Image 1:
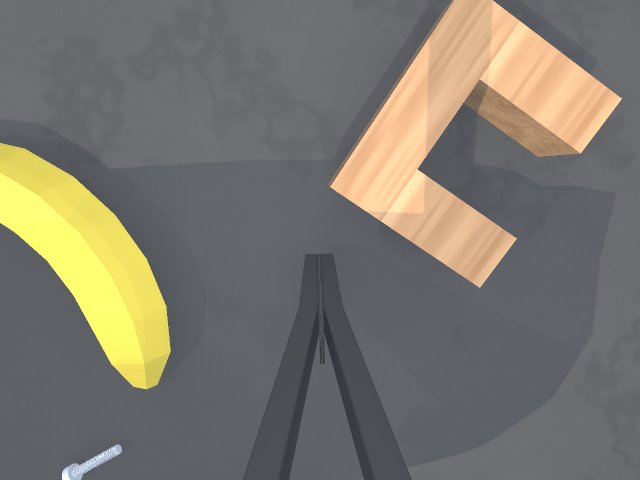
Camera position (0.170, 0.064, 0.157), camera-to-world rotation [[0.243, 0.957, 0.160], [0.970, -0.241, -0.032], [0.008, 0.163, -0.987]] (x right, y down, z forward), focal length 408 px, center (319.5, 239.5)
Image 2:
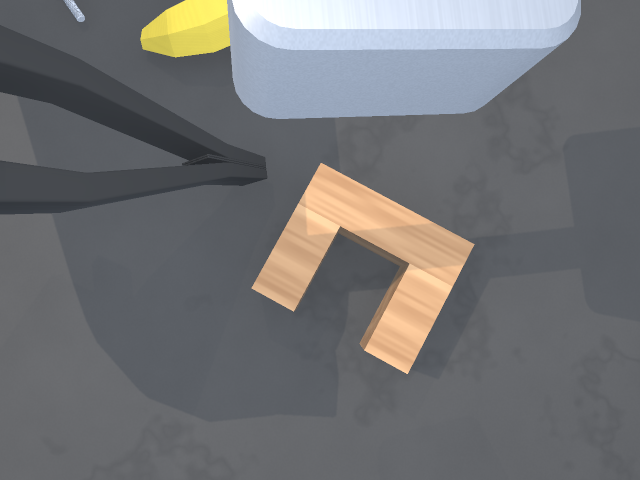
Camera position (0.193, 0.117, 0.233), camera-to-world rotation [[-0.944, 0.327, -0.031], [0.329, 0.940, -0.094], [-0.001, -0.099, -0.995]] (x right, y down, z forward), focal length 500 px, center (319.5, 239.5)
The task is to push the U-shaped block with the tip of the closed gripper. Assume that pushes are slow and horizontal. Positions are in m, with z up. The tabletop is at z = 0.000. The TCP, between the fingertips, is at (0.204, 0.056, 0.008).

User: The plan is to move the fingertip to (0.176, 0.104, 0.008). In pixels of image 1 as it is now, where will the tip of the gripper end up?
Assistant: (430, 160)

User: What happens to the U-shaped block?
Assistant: It slides along with almost no turn.

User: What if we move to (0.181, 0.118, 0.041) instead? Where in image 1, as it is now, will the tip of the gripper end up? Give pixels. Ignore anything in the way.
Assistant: (514, 165)
